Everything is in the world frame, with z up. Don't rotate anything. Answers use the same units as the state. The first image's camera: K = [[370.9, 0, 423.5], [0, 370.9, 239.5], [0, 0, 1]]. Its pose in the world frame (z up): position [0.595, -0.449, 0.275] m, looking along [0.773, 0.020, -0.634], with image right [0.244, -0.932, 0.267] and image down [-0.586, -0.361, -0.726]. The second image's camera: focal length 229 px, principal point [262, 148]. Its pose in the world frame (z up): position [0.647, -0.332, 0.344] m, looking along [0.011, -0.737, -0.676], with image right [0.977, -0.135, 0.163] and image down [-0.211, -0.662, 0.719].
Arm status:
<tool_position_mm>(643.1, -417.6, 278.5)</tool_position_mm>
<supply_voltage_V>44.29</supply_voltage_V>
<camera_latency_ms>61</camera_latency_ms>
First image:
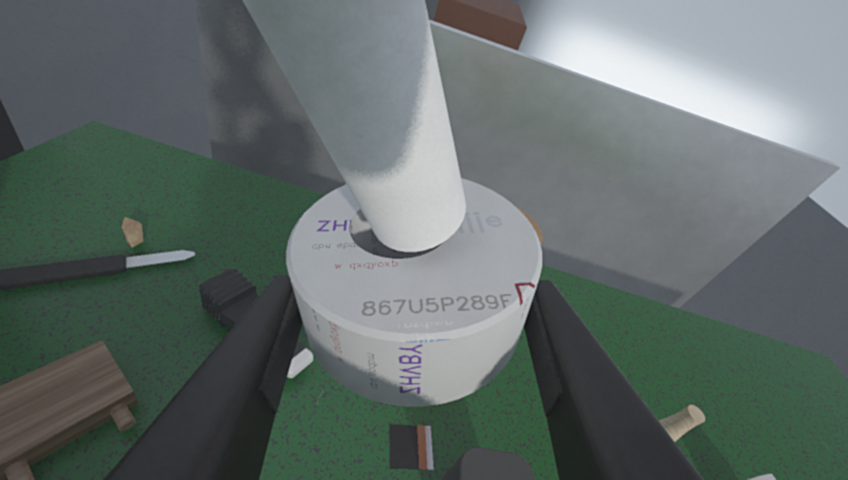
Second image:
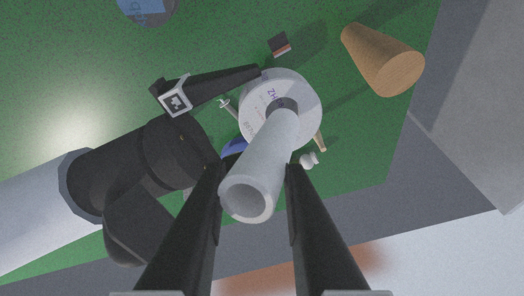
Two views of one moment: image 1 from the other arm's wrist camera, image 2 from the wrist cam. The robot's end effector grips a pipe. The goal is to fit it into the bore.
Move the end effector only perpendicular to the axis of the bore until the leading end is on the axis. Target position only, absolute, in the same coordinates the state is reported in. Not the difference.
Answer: (644.1, -412.7, 277.4)
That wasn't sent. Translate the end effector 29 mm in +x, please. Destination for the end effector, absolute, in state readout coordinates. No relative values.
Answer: (672.1, -417.6, 278.5)
